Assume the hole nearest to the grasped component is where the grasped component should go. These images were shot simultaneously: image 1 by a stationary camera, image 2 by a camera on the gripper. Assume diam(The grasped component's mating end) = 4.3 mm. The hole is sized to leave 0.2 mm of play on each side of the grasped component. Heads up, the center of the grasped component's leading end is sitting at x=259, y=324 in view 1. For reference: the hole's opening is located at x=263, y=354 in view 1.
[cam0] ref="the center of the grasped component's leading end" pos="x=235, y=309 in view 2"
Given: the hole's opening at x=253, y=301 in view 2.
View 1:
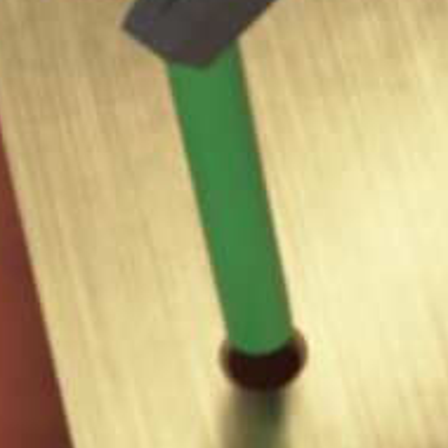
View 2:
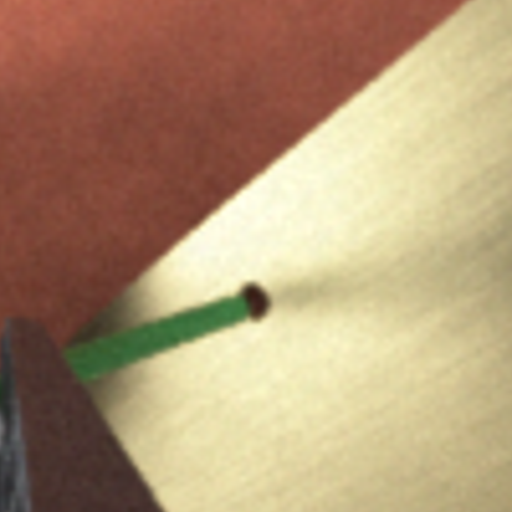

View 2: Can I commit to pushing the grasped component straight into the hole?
Yes. It's lined up and straight, so guide it straight in.
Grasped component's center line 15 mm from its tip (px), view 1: x=229, y=183
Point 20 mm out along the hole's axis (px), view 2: x=154, y=337
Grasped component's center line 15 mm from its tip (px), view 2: x=160, y=335
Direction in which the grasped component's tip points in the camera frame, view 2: [0.76, -0.24, 0.60]
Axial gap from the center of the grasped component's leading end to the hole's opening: 3.7 mm
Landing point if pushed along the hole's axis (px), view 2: x=252, y=302
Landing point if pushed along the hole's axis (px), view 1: x=265, y=356
